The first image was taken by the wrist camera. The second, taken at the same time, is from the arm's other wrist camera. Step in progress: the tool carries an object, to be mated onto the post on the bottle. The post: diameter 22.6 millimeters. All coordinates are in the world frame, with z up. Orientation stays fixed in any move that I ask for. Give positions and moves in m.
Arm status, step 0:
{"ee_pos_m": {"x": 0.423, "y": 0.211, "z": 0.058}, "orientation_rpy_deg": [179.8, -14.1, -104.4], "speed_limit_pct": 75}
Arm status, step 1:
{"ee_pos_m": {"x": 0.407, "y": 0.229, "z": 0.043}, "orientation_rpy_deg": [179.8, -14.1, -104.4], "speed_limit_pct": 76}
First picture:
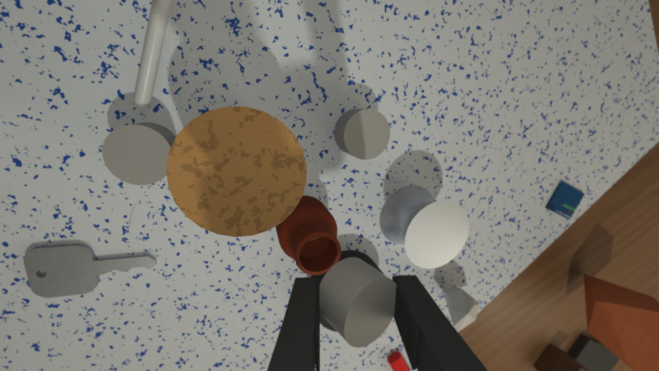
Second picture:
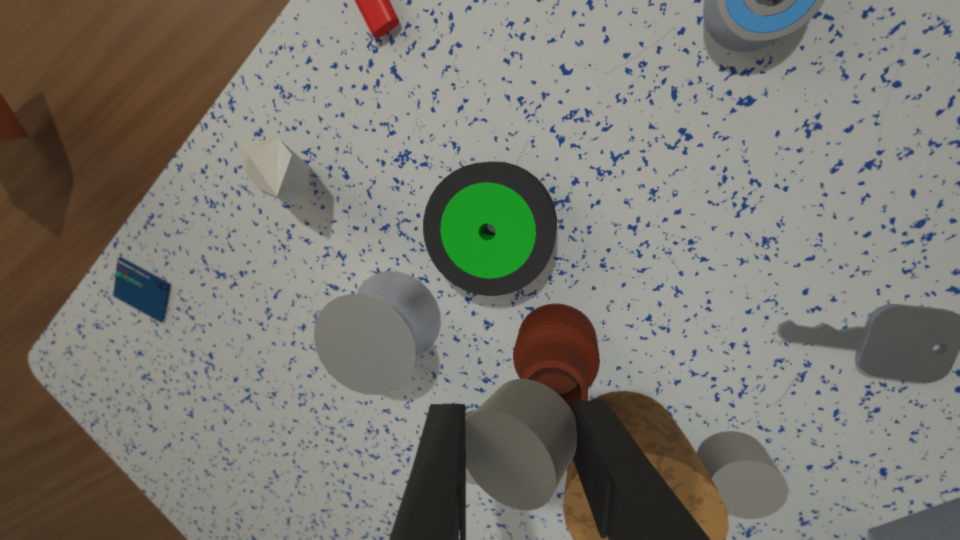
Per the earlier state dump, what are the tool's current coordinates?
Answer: {"x": 0.407, "y": 0.229, "z": 0.043}
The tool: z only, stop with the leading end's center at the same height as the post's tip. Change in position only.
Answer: {"x": 0.000, "y": 0.000, "z": -0.022}
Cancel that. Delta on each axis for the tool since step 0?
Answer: {"x": -0.016, "y": 0.018, "z": -0.015}
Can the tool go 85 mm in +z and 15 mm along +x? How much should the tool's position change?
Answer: {"x": 0.015, "y": 0.000, "z": 0.085}
